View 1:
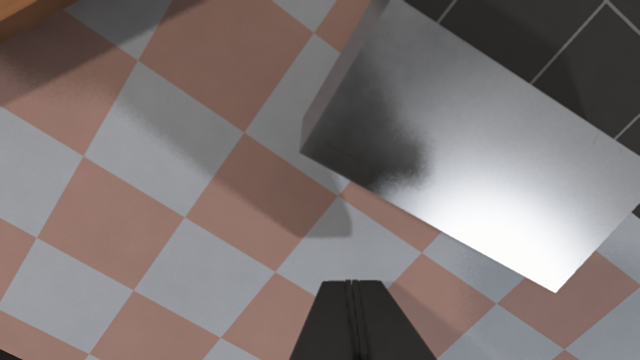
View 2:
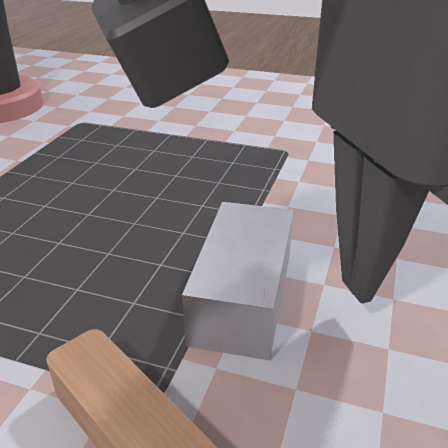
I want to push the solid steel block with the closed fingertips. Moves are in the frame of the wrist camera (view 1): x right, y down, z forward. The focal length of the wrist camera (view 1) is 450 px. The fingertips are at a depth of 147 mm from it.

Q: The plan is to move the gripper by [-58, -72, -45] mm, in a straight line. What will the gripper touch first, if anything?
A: Nothing
